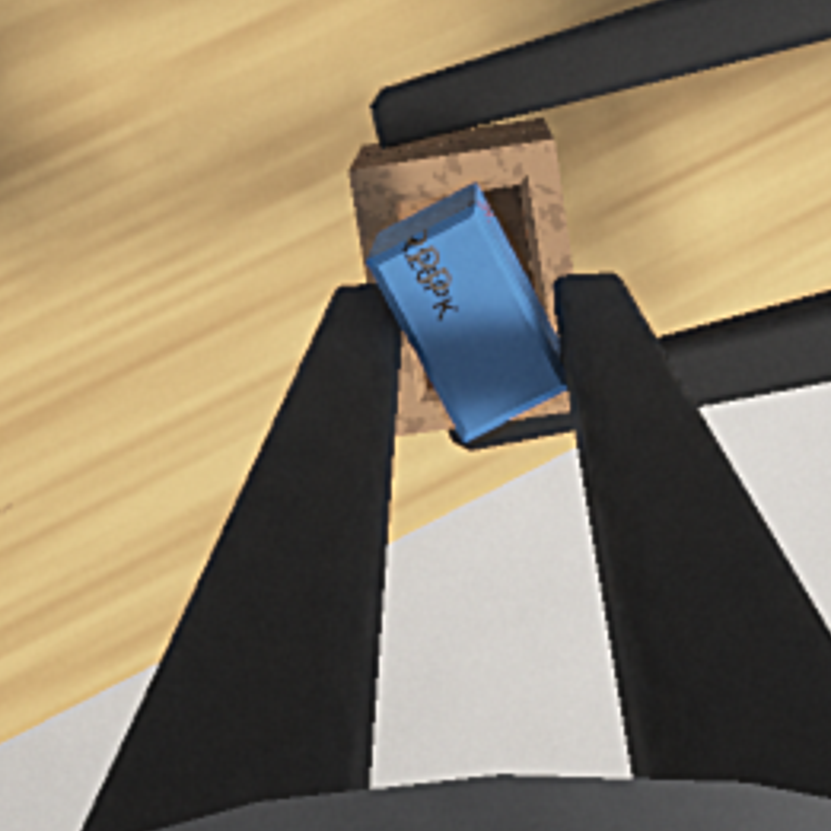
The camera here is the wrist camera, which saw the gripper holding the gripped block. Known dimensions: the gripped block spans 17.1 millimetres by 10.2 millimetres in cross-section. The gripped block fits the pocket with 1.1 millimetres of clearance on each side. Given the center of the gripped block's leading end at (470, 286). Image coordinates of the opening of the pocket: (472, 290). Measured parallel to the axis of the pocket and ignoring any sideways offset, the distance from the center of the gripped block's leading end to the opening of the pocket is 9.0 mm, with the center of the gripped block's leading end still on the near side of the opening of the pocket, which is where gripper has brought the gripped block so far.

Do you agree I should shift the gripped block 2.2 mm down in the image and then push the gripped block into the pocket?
Not yet. Tilt the gripped block's back end 2.3° down in the image, pivoting on its leading end. Roll it 19.0° clockwise, as seen from its back end. Then make that move, and push it straight in.

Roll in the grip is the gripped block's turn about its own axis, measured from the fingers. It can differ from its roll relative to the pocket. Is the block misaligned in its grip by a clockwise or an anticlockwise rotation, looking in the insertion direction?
Anticlockwise

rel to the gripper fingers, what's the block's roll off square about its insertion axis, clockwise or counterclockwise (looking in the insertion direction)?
counterclockwise

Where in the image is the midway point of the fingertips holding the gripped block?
(478, 299)

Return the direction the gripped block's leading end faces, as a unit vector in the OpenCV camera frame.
[0.02, -0.13, 0.99]

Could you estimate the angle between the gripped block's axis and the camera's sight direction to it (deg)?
8.6

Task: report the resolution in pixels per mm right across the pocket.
10.1

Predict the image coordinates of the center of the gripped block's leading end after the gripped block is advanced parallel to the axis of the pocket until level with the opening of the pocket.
(469, 269)
